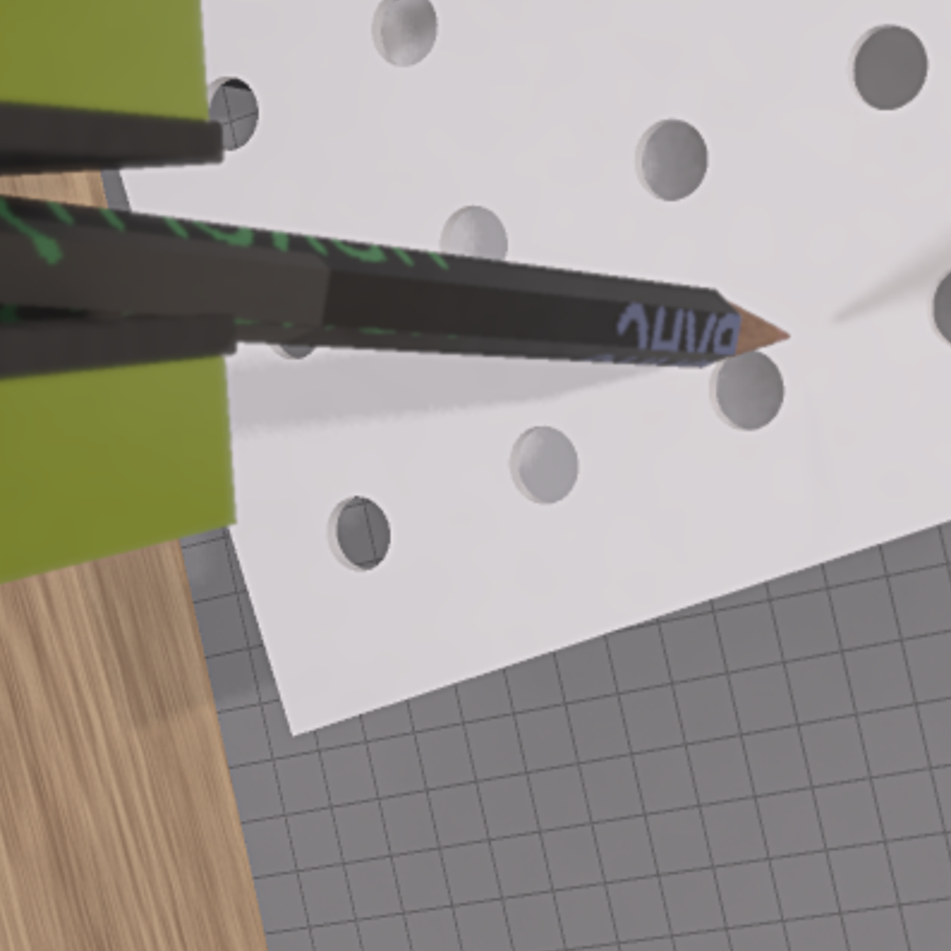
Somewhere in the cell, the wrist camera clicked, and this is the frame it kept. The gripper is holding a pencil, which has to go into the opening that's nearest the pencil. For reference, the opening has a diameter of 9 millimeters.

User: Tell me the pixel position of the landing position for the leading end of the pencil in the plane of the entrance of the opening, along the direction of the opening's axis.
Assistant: (797, 335)
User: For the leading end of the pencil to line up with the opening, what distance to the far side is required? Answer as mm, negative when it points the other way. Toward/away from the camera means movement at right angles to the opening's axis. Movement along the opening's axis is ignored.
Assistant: 6.4
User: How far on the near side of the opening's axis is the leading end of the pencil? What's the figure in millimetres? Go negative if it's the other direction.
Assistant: 6.4
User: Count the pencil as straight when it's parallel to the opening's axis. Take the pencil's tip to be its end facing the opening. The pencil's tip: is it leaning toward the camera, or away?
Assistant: toward
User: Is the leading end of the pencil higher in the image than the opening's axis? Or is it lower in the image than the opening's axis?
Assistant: higher
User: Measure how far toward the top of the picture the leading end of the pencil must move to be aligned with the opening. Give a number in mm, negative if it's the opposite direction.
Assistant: -5.5
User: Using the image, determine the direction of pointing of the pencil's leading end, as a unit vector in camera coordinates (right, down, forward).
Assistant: [0.44, 0.00, 0.90]
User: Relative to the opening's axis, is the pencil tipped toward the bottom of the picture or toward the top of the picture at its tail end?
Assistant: up
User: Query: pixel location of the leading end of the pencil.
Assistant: (786, 336)
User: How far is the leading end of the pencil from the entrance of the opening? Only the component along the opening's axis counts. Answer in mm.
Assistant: 3.0 mm
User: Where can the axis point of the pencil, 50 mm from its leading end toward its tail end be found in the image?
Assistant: (502, 309)
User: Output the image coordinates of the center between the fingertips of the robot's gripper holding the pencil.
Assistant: (89, 245)
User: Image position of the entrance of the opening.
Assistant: (746, 389)
